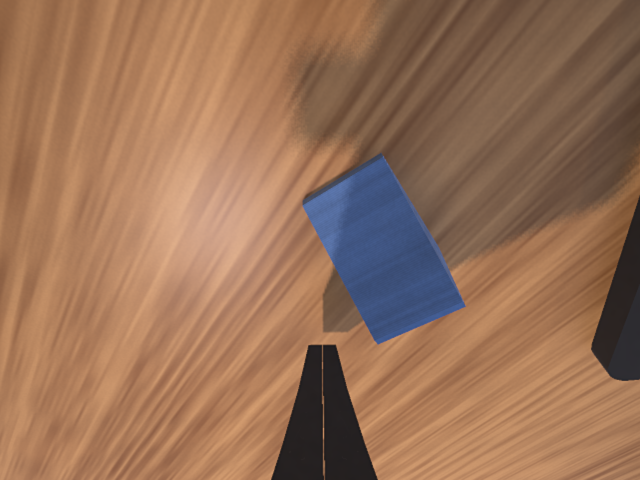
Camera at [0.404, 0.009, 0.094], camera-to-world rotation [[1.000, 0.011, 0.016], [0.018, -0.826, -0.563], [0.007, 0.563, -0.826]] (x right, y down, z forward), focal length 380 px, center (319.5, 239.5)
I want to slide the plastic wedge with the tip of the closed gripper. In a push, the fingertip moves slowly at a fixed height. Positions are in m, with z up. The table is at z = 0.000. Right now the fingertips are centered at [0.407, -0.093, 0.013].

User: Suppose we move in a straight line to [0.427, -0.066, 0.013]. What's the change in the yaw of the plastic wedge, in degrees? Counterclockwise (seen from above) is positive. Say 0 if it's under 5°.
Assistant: 30
